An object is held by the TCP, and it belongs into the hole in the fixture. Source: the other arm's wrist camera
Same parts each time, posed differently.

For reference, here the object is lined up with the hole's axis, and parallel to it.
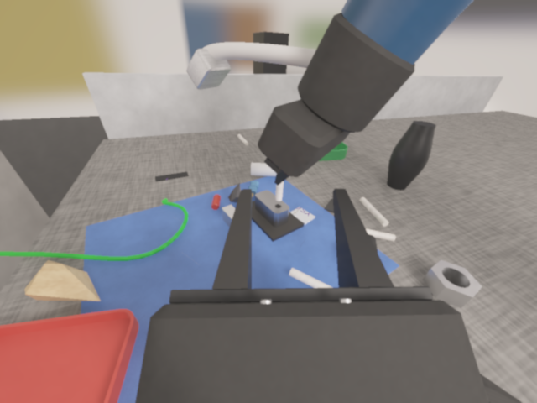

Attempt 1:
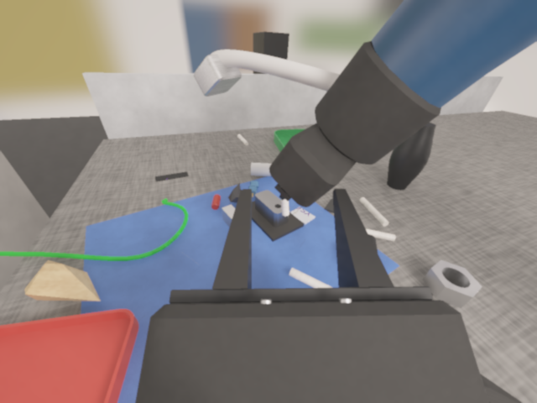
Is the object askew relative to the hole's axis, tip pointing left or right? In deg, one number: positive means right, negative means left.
8

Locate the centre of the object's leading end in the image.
(285, 214)

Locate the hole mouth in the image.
(278, 206)

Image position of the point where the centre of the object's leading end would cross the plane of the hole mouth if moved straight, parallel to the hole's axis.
(285, 214)

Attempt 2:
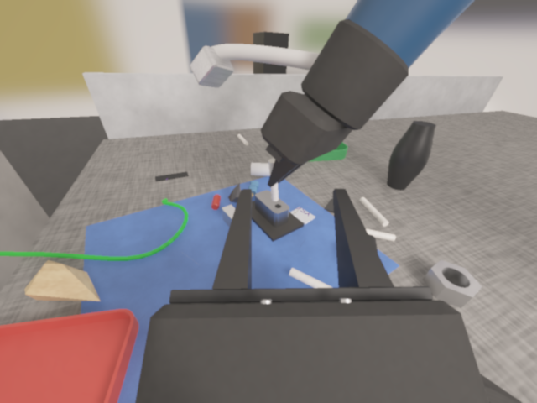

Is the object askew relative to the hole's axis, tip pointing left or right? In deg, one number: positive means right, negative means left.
6

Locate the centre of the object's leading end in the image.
(275, 199)

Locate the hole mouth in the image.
(278, 206)

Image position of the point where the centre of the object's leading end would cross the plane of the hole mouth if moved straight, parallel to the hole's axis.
(274, 205)

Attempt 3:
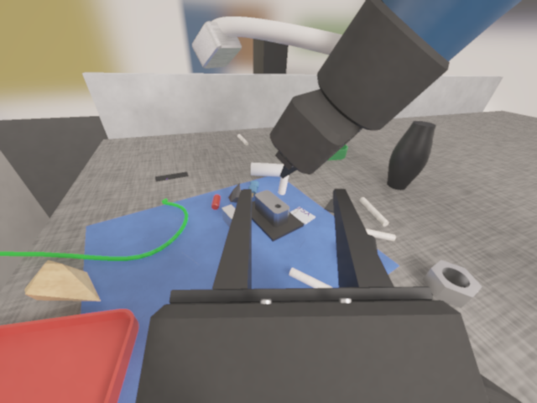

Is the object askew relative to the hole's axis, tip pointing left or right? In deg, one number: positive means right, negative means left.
-4

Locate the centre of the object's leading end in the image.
(281, 192)

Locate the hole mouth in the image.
(278, 206)

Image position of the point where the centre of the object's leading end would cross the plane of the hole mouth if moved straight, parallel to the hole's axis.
(280, 207)

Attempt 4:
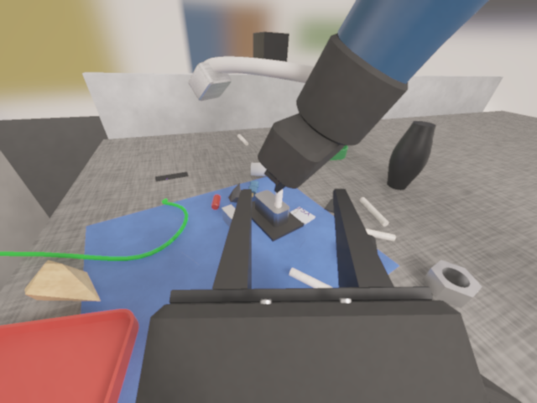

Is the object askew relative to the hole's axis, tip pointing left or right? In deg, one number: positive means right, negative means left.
0

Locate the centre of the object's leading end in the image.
(278, 206)

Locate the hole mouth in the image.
(278, 206)

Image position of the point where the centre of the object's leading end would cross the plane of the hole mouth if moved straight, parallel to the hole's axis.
(278, 206)

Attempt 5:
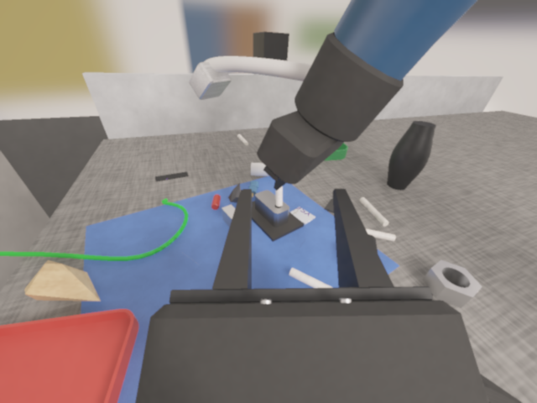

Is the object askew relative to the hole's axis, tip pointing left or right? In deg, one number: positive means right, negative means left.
5

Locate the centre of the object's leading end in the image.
(279, 204)

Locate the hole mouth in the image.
(278, 206)

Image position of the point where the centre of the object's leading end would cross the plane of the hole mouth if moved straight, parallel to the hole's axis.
(279, 205)

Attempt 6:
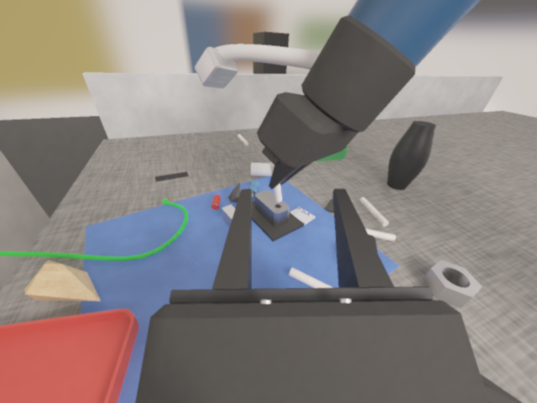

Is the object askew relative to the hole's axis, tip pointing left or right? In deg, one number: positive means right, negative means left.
8

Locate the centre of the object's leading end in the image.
(278, 199)

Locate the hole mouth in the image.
(278, 206)

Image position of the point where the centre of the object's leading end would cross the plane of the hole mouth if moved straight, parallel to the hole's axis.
(278, 206)
